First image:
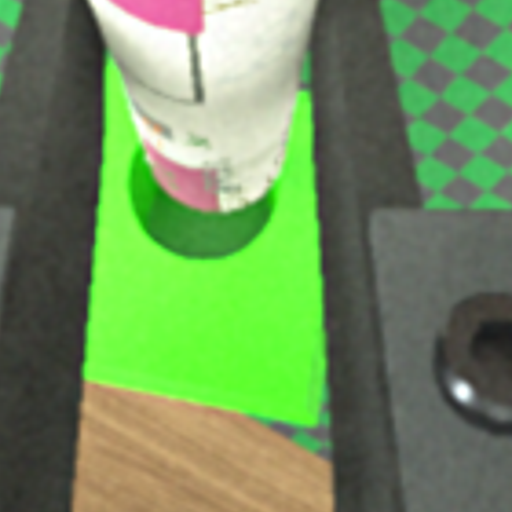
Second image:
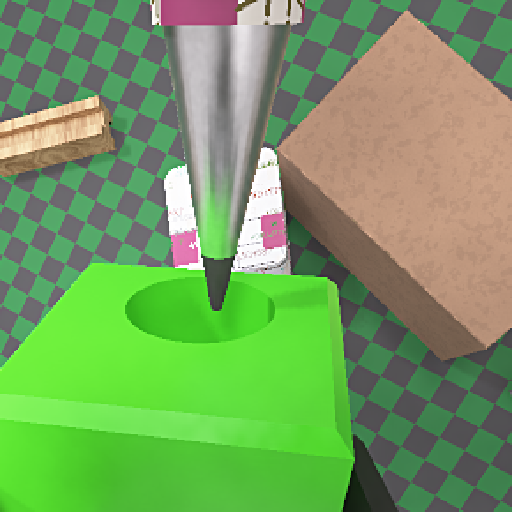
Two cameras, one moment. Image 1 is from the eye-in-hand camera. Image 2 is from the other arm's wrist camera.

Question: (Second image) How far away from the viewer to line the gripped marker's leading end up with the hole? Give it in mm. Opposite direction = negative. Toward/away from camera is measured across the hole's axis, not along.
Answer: 1
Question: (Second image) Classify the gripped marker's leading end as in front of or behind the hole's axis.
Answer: in front
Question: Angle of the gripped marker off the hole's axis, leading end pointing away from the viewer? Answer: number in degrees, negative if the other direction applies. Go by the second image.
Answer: 0
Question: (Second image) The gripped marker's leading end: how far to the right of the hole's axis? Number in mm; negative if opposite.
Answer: 2
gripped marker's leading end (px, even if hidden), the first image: (220, 188)
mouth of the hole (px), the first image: (203, 181)
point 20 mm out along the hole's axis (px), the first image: (199, 154)
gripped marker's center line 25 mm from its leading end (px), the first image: (217, 153)
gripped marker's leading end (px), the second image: (216, 308)
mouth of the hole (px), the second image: (199, 306)
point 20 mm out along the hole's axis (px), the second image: (202, 158)
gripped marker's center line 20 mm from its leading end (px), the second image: (221, 159)
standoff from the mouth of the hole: 0 mm
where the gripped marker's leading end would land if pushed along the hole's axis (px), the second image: (216, 309)
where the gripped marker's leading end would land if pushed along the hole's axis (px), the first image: (220, 189)
